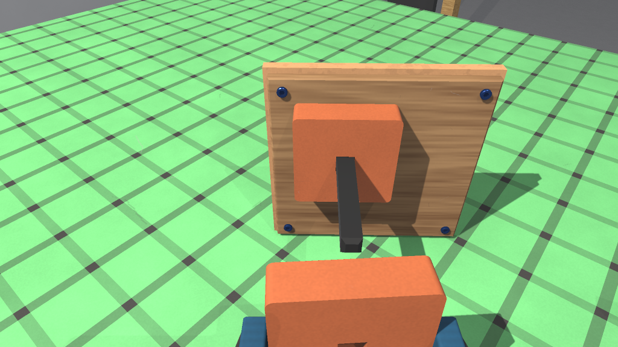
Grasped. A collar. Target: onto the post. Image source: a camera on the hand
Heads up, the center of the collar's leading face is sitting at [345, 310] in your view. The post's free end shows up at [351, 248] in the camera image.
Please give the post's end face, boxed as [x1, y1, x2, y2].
[345, 244, 358, 252]
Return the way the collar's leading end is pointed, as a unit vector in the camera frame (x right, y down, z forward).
[-0.06, -0.57, 0.82]
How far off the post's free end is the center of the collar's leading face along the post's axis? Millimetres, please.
22.0 mm
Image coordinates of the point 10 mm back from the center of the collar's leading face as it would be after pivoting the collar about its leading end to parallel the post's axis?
[347, 345]
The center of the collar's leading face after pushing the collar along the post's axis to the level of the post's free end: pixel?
[341, 248]
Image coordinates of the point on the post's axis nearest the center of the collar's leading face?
[356, 311]
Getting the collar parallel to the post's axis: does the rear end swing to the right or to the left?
Left
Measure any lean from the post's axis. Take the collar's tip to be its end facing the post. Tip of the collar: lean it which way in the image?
Right
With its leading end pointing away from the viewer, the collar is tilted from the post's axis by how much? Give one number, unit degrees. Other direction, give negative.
+3
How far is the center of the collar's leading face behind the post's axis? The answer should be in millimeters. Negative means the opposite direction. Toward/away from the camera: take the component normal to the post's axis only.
-0.5
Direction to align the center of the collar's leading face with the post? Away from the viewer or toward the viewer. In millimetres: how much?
0.5 mm away
